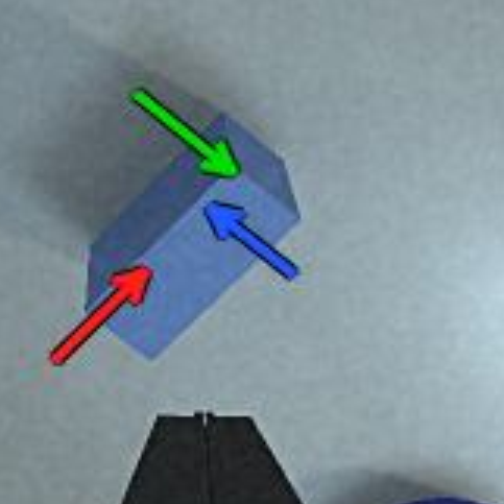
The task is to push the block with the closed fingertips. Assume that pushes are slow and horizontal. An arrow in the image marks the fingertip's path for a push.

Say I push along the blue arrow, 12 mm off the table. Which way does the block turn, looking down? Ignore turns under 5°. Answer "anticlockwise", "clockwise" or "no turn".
anticlockwise
